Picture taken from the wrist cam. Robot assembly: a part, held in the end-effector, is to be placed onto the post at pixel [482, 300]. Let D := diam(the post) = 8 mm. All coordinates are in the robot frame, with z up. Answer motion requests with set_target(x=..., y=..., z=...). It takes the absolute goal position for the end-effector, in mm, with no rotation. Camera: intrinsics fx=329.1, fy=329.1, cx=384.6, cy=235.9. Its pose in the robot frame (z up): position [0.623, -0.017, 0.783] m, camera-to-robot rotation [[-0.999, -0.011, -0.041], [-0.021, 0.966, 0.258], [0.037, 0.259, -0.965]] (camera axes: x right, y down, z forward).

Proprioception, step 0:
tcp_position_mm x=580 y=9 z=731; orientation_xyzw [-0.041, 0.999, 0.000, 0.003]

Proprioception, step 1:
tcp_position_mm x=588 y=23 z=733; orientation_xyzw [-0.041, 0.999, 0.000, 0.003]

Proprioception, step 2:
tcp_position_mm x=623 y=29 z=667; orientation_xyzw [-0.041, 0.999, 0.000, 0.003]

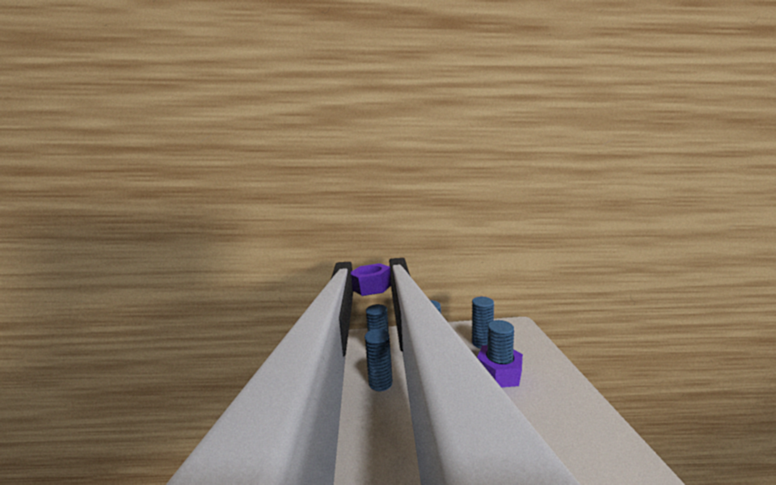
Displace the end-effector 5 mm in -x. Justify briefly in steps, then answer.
Now at x=623 y=29 z=667
Move by x=-5 y=0 z=0
x: 623 - 5 = 618
y: 29 + 0 = 29
z: 667 + 0 = 667
=> set_target(x=618, y=29, z=667)
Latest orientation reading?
[-0.041, 0.999, 0.000, 0.003]
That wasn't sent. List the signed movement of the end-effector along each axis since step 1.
x=35 y=6 z=-66
